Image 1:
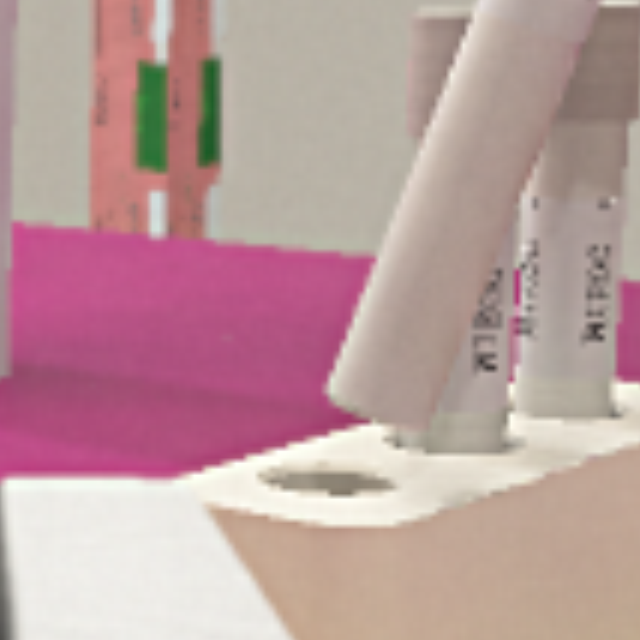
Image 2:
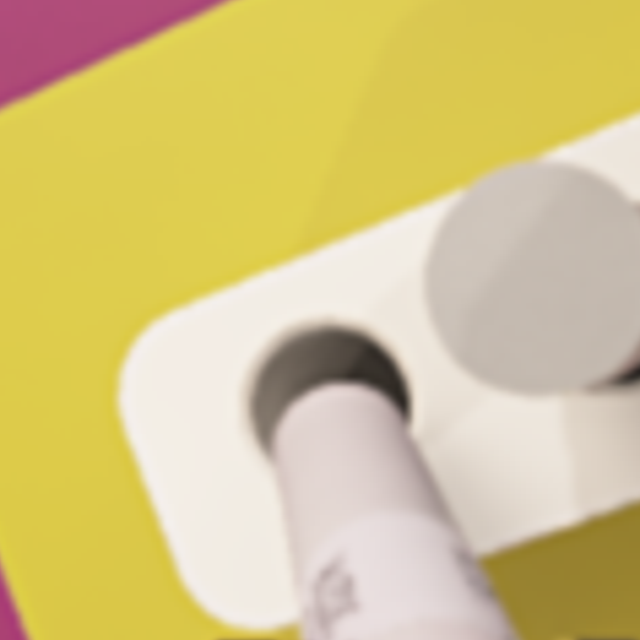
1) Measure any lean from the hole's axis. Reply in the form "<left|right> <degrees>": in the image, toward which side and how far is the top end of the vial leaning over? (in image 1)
right 19
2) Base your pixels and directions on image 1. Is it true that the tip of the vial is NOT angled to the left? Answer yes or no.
no
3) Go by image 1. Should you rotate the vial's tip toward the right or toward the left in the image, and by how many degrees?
Toward the right, 19°
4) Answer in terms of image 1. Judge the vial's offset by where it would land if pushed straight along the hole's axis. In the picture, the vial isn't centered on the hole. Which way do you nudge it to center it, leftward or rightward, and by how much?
Leftward, 4.6 mm
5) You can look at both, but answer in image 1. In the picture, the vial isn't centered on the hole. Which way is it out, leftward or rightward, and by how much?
Rightward, 4.6 mm
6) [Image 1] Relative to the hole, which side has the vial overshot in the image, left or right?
Right
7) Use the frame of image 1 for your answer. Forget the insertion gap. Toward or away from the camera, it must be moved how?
Away from the camera
